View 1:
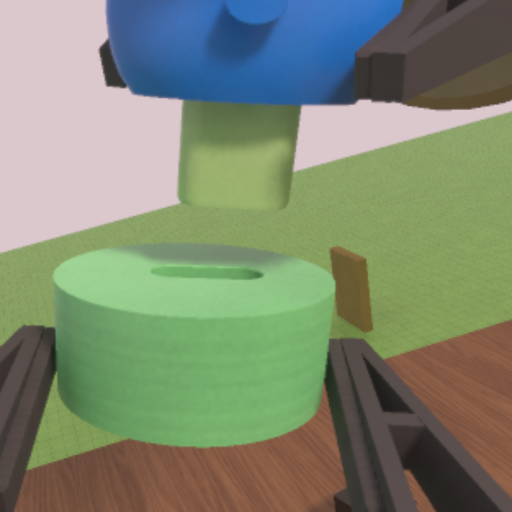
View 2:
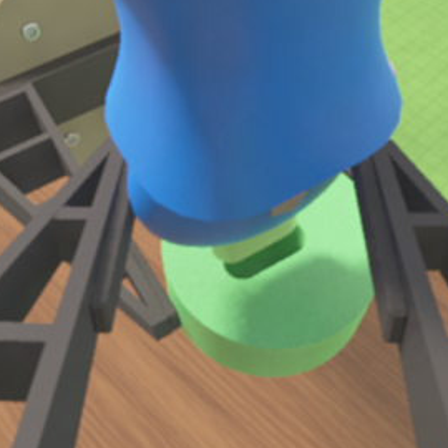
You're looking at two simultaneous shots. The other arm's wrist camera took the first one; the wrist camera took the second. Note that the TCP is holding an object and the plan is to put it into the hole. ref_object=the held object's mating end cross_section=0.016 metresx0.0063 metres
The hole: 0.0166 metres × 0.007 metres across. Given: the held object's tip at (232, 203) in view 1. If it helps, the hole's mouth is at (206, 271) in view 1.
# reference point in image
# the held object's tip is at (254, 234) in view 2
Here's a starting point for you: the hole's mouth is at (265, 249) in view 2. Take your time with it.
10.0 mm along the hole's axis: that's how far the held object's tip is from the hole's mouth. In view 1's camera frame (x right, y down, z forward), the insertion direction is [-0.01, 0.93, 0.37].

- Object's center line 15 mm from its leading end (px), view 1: (242, 91)
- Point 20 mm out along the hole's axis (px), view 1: (213, 130)
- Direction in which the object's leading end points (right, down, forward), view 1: [-0.04, 0.90, 0.43]
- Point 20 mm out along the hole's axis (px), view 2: (272, 194)
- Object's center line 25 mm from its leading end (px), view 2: (251, 147)
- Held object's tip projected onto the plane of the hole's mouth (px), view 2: (251, 259)
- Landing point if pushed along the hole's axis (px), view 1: (227, 271)

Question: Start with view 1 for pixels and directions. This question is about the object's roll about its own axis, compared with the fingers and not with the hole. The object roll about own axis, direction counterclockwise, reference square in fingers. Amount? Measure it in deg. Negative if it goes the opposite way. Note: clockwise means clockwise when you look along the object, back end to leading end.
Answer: 32

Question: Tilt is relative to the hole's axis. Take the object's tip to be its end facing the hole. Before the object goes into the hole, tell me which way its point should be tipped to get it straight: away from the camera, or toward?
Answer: Toward

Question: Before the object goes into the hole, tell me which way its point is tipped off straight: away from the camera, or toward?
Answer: Away

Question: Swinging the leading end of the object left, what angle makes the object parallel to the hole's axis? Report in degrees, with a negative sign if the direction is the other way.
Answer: -2

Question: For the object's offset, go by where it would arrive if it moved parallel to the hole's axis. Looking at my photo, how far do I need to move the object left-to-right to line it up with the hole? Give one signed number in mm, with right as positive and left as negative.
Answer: -3.1 mm

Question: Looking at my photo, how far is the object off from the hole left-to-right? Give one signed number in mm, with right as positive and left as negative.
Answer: +3.1 mm

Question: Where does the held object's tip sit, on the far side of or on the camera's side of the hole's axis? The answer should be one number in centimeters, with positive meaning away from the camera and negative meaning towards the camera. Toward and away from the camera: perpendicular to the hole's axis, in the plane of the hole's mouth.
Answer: 0.06
